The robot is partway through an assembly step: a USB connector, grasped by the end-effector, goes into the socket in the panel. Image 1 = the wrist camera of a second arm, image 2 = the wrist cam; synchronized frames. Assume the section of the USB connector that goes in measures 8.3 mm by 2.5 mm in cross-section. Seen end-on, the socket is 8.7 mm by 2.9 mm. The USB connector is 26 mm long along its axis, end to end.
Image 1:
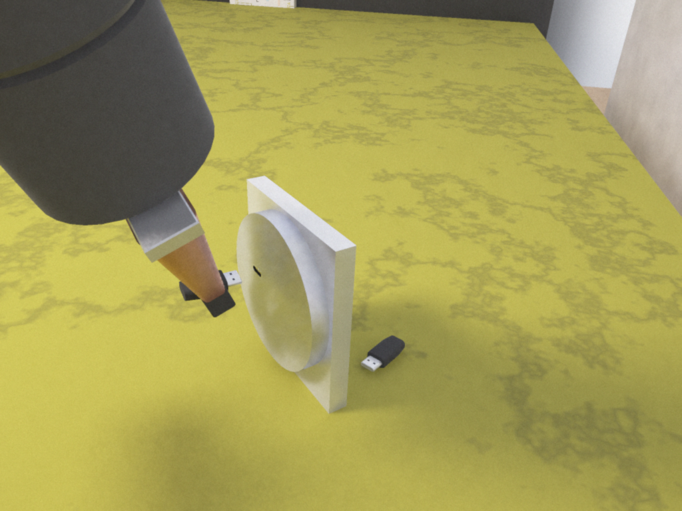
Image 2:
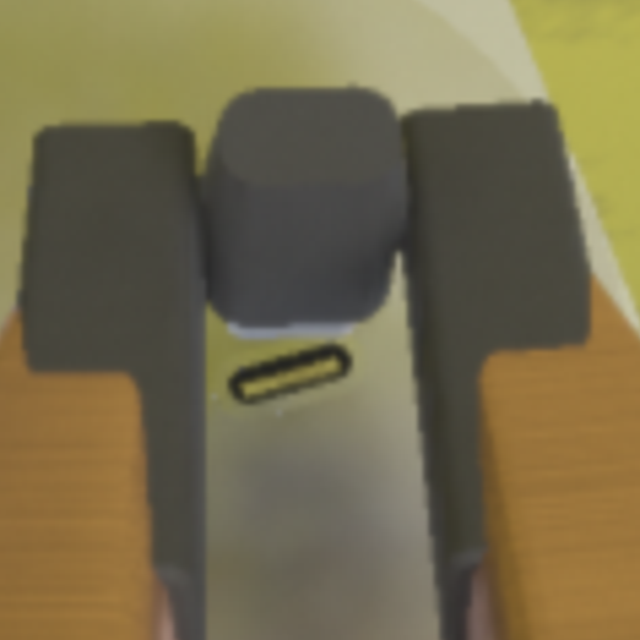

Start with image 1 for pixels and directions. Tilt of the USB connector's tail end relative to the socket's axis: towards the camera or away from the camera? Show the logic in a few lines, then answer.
If it were straight, the USB connector would be seen about 71° from end-on
It's seen about 75° from end-on
Its tail end leans 75 - 71 = 4° away from the camera, so its tip points towards the camera
Answer: Away
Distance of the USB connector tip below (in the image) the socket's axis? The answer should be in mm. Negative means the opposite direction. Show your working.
Tip at [238, 276], socket at [257, 271]
Gap along the axis ≈ 9.1 mm
Pushed straight in, it lands at [256, 271]
Its miss has a component of 0.4 px down in the image
Scale that way ≈ 2.12 px/mm
Offset = 0.4 / 2.12 = 0.2 mm
Answer: 0.2
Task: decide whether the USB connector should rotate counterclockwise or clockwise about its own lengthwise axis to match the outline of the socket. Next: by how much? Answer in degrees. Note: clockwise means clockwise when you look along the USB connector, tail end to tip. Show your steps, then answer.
Across its tip, its midline runs from [235, 270] to [242, 282]
Matched to the socket, that would run from [235, 272] to [242, 281]
So it's rolled about 14° clockwise
Answer: Counterclockwise, 14°
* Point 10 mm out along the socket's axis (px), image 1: [237, 276]
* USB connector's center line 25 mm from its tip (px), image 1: [185, 290]
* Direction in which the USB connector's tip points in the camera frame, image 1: [0.87, -0.23, 0.43]
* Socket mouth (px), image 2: [290, 374]
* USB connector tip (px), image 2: [291, 320]
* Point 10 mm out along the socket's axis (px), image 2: [286, 325]
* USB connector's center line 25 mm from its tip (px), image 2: [308, 147]
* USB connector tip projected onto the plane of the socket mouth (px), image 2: [295, 364]
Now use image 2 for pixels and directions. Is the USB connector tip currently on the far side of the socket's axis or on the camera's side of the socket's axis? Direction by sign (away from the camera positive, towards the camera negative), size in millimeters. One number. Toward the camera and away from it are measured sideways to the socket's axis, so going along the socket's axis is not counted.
0.6
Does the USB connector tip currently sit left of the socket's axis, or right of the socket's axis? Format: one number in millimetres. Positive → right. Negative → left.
0.4
